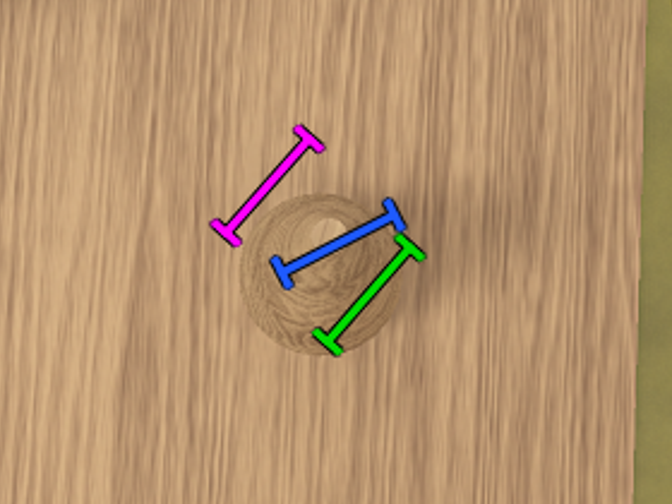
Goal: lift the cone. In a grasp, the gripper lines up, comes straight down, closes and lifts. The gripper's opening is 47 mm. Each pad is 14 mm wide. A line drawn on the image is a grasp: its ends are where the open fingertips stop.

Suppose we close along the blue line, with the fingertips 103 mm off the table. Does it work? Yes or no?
Yes
